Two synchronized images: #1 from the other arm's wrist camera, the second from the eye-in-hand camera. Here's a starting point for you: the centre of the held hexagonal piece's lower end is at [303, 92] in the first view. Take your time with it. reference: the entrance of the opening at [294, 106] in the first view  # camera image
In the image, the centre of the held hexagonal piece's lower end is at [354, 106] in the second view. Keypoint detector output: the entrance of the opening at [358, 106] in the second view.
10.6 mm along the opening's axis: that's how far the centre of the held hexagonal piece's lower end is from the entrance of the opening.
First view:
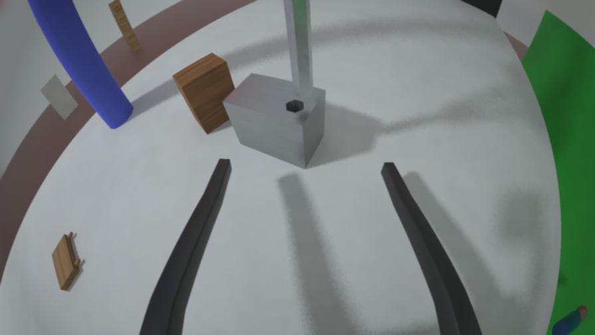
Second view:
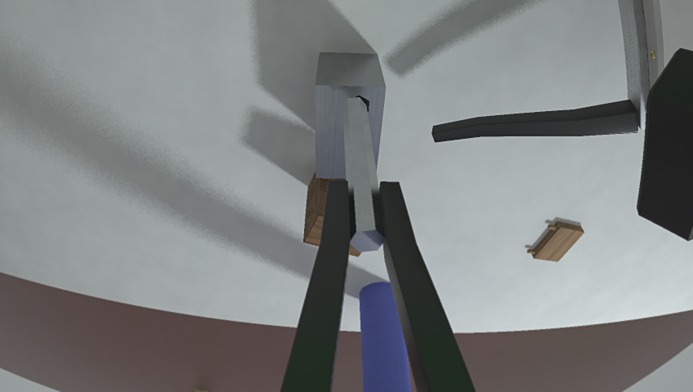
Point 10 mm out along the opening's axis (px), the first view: [293, 93]
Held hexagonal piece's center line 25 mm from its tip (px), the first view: [301, 56]
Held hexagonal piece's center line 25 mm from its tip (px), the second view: [357, 134]
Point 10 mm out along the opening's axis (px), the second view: [359, 115]
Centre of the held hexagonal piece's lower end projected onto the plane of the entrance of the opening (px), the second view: [353, 97]
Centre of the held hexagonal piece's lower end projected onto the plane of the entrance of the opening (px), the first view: [304, 105]
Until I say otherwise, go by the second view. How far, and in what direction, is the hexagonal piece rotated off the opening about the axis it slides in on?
21 degrees clockwise
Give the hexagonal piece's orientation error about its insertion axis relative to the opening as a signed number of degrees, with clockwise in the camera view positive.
21°
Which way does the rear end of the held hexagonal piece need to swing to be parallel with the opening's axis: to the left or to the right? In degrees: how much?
Left, 1°
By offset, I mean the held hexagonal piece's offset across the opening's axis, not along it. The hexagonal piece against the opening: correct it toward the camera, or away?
away
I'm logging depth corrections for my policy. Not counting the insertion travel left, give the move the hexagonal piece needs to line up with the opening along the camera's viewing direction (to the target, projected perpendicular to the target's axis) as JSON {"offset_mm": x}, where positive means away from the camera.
{"offset_mm": 5.6}
